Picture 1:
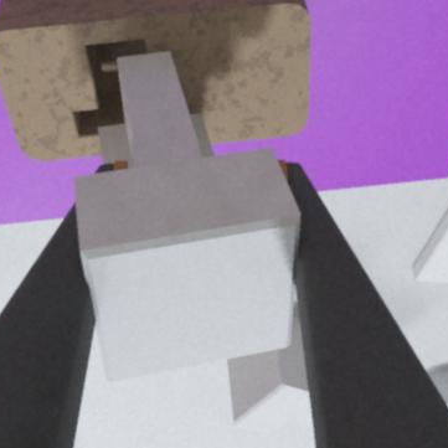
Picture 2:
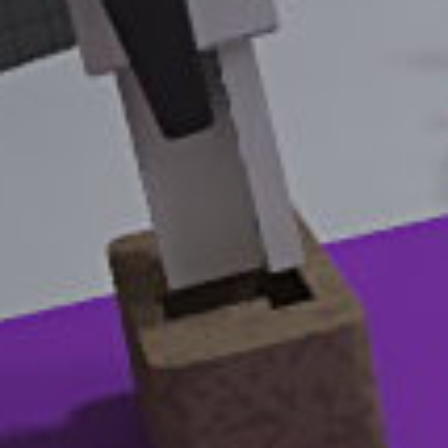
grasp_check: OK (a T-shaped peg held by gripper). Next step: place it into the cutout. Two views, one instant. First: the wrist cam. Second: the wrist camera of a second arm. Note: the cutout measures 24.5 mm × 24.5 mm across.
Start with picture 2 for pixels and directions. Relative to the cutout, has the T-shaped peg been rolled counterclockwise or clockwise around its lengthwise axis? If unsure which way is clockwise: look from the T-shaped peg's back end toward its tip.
clockwise

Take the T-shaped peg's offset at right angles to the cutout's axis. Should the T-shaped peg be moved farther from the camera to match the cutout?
No

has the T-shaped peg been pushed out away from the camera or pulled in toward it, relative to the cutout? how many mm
pushed out away from the camera, 5 mm

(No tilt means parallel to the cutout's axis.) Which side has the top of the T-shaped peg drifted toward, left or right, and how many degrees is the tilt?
Left, 3°

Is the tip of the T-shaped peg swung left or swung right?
It's swung right.

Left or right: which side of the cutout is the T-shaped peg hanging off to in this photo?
right

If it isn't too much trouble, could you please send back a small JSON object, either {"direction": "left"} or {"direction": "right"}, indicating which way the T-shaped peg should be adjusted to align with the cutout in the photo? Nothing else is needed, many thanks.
{"direction": "left"}

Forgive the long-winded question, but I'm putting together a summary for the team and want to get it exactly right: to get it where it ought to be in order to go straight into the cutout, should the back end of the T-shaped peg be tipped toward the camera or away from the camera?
Toward

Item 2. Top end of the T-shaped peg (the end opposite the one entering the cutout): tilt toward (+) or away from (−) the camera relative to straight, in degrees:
-7°
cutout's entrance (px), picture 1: (123,89)
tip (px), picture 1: (148,99)
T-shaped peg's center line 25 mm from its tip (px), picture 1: (165,173)
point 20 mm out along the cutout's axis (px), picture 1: (122,150)
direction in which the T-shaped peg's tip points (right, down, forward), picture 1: [-0.22, -0.63, 0.75]
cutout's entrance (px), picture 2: (231,291)
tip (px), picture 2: (232,266)
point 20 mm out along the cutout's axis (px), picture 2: (211,182)
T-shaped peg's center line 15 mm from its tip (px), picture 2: (212,184)
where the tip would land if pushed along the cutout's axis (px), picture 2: (235,279)
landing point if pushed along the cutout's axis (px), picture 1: (147,93)

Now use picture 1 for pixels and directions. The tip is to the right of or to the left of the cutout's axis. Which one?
right

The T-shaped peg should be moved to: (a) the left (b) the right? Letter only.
a
